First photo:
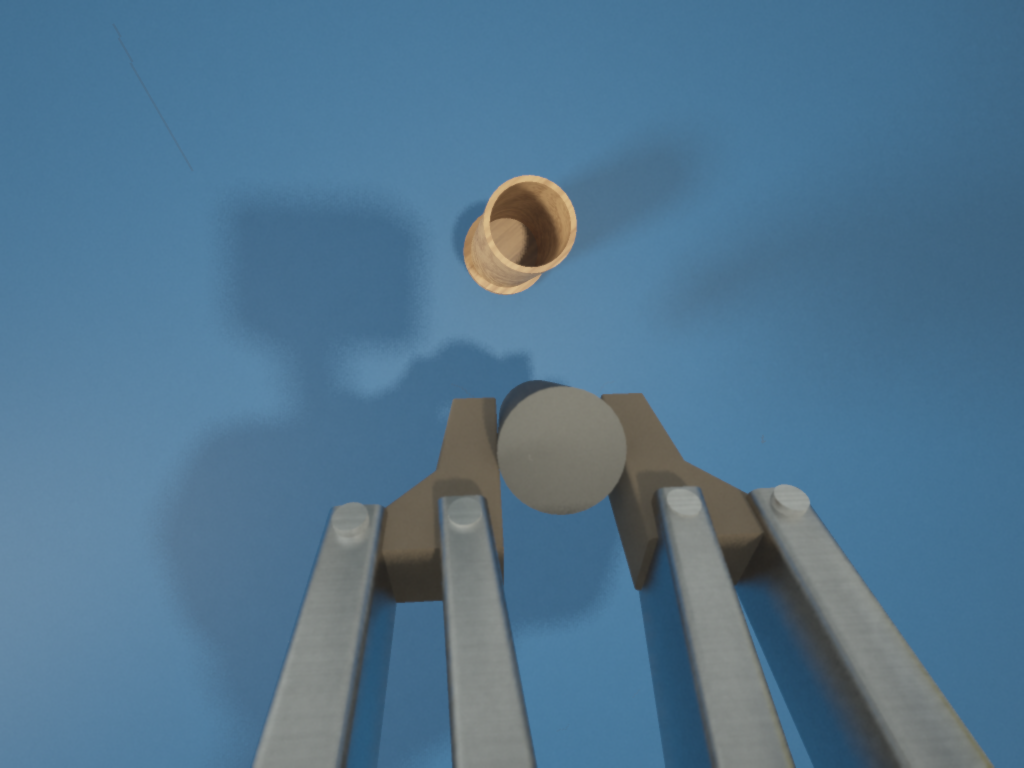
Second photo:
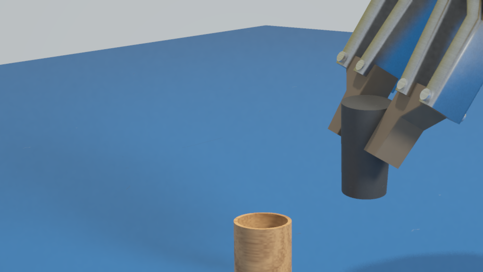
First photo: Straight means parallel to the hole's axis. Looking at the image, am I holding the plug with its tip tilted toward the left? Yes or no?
No
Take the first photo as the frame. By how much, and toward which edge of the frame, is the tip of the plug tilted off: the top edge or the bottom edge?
2° toward the bottom edge
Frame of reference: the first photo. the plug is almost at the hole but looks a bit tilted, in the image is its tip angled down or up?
its tip is angled down.
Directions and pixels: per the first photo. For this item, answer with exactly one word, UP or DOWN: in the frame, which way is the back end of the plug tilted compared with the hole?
UP
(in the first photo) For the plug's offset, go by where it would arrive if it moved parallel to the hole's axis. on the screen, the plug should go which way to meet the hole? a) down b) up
b
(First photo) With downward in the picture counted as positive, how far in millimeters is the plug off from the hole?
+45 mm
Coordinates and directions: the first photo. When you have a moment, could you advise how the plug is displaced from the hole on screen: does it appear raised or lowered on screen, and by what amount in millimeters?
Lowered, 45 mm
